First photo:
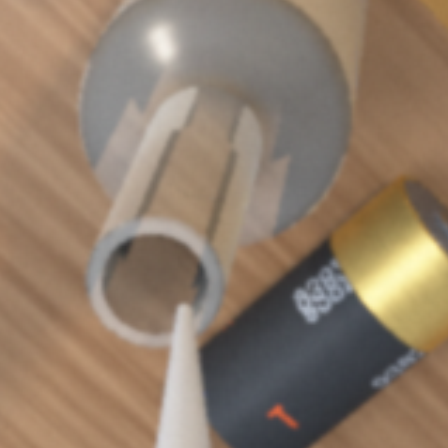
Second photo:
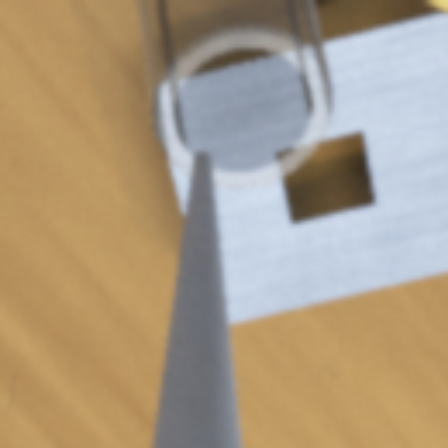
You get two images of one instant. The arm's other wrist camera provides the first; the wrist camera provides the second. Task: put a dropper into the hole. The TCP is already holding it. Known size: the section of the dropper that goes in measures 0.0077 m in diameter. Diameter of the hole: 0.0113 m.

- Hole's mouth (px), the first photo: (154, 284)
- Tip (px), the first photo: (184, 310)
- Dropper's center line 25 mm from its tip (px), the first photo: (183, 436)
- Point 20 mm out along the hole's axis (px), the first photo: (128, 357)
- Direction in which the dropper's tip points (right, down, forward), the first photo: [0.03, -0.55, 0.83]
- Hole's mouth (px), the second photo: (243, 111)
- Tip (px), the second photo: (202, 160)
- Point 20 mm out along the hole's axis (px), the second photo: (271, 268)
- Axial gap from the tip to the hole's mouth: 6 mm
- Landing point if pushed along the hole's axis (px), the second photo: (194, 111)
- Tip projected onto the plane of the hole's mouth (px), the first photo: (191, 288)

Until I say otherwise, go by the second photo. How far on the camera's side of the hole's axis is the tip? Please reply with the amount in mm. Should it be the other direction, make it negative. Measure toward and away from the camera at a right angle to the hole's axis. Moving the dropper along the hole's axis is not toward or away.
1

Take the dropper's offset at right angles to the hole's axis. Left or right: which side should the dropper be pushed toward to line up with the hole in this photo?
right

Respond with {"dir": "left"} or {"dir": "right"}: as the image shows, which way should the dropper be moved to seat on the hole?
{"dir": "right"}

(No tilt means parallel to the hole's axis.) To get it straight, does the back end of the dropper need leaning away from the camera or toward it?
Away from the camera

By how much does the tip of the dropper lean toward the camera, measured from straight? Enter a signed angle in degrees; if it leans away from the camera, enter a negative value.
-7°

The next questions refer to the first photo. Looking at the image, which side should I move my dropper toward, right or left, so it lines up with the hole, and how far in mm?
Left, 4 mm

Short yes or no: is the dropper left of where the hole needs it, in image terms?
No

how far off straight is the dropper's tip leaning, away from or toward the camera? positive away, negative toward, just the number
-4°

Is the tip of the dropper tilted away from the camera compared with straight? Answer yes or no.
no
